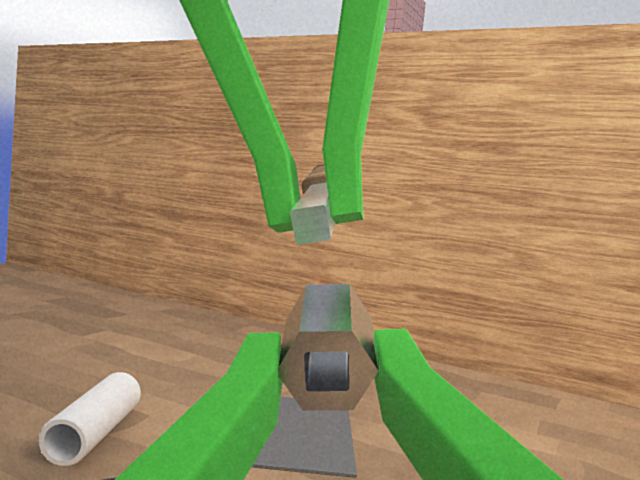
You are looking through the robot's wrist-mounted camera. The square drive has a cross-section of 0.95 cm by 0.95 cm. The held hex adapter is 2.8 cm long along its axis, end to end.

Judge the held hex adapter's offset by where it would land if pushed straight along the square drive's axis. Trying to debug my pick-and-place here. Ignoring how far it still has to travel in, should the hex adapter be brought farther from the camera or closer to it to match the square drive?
Closer
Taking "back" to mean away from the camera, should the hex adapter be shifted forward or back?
forward
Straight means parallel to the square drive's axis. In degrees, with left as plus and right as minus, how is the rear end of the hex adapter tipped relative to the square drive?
-4.3°
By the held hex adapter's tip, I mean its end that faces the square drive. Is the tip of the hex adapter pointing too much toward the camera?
Yes
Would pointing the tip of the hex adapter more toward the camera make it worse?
Yes
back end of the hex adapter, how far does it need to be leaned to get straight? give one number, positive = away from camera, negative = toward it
-3.2°
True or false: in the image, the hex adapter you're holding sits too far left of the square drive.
False
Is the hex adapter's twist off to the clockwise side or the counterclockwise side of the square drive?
clockwise
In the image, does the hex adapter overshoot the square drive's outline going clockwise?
Yes.
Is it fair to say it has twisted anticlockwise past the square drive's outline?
No
